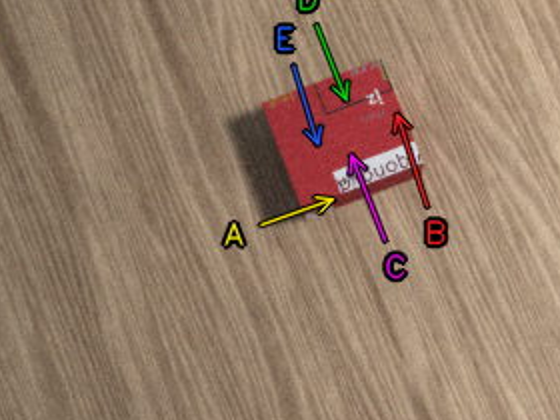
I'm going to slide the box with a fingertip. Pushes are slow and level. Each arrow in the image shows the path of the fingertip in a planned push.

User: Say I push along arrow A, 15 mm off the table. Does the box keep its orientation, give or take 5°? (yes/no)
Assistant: no
